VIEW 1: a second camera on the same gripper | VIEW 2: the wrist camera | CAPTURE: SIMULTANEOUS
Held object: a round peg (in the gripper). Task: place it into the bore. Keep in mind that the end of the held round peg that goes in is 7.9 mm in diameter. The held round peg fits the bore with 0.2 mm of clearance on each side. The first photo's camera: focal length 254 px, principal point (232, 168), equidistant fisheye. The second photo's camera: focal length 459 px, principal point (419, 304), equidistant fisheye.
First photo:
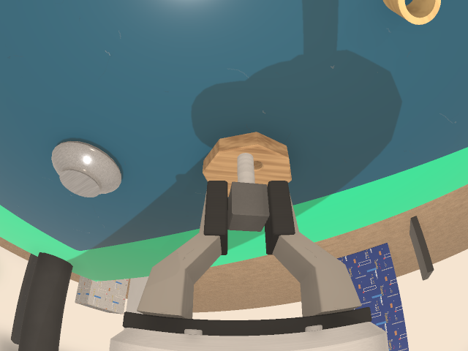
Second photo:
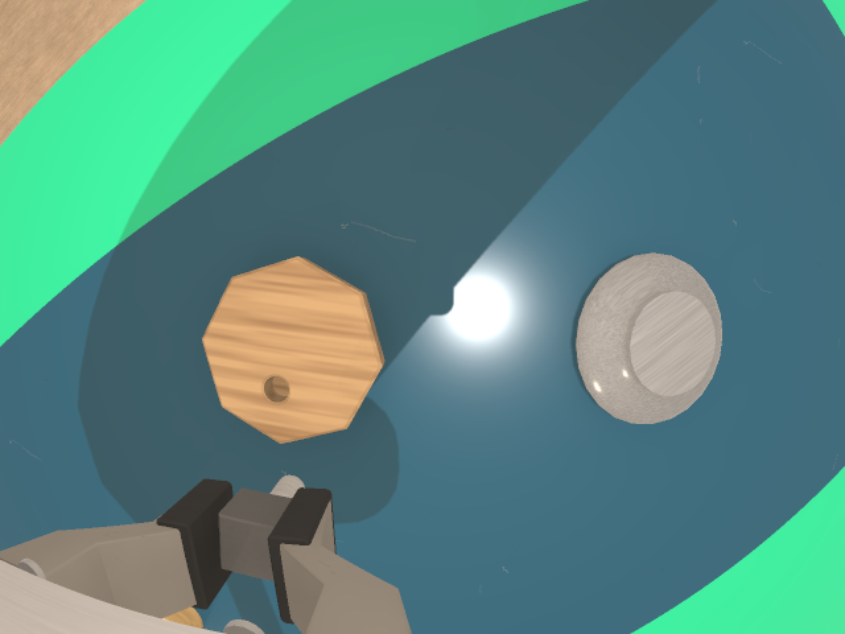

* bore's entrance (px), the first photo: (255, 166)
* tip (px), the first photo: (245, 158)
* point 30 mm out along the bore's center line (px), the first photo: (258, 208)
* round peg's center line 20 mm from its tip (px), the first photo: (246, 192)
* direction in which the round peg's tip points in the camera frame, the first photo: [0.00, -0.77, 0.64]
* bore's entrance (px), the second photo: (275, 390)
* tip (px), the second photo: (291, 487)
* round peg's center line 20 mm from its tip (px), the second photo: (270, 519)
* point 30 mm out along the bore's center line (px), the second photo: (239, 414)
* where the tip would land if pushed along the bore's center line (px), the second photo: (304, 467)
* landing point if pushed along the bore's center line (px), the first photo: (244, 135)
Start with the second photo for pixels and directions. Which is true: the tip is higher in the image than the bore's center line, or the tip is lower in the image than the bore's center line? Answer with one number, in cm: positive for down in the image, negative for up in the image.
2.5
